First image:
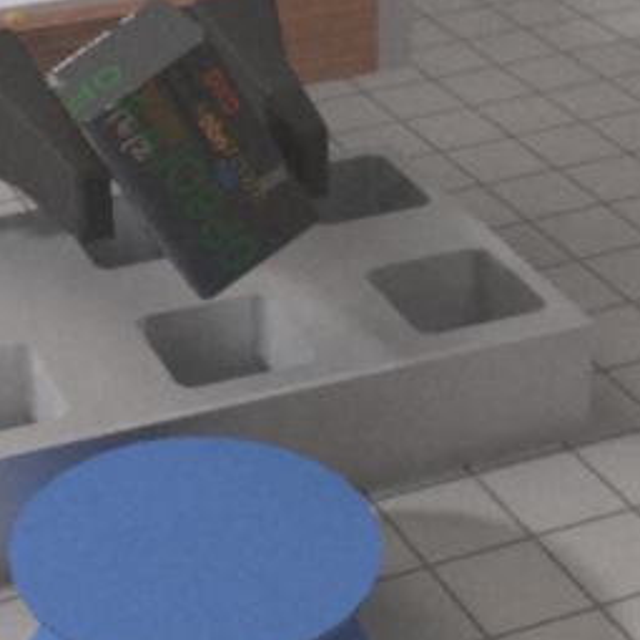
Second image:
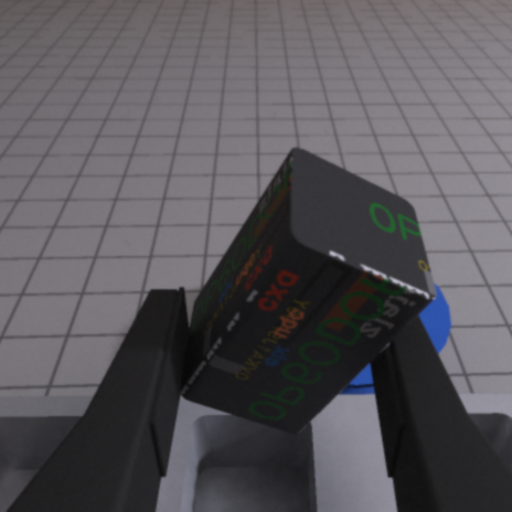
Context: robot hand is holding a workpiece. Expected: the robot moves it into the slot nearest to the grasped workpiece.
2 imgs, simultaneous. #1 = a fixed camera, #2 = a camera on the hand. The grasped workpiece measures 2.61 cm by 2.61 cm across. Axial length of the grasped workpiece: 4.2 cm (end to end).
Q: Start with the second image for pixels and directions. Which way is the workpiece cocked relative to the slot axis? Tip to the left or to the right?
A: Left
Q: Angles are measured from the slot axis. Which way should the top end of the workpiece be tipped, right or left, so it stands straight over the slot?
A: It should be tipped left.
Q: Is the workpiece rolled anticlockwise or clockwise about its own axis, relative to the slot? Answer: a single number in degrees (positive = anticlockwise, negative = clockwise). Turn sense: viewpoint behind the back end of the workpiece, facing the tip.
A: -1
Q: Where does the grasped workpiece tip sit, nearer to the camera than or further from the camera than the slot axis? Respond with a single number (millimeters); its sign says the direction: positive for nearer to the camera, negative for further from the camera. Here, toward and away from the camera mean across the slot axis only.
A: -7.1
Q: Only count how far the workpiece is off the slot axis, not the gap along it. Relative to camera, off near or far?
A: Far
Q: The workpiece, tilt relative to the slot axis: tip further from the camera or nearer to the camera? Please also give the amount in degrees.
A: Further, 6°
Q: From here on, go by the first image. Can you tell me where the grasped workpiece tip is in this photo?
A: (239, 233)
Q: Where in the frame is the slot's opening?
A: (224, 338)
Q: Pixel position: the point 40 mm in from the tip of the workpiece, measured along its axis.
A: (130, 66)
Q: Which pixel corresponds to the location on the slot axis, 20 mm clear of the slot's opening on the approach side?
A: (222, 246)
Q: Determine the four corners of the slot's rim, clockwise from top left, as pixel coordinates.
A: (131, 319), (264, 291), (322, 359), (181, 391)
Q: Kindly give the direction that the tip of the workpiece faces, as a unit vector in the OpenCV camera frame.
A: [0.50, 0.75, 0.44]
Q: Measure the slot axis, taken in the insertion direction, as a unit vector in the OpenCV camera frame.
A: [0.04, 0.91, 0.41]
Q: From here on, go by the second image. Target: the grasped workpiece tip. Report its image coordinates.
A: (246, 362)
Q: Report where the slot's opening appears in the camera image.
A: (250, 467)
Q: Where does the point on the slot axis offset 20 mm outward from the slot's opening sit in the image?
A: (248, 409)
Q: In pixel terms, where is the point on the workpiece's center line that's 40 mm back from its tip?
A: (353, 227)
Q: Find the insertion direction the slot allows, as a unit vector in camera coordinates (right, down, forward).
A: [-0.02, 0.80, 0.59]
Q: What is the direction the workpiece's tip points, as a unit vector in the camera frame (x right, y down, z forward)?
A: [-0.49, 0.67, 0.56]
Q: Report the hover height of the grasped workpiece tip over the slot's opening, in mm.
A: 25.9 mm
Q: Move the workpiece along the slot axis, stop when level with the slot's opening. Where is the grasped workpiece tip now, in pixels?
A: (249, 440)
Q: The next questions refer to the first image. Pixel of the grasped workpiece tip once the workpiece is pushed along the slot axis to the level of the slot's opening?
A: (241, 356)
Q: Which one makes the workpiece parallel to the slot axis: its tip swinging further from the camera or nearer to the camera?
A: Nearer
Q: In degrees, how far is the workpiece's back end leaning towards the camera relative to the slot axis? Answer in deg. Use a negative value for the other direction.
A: 7
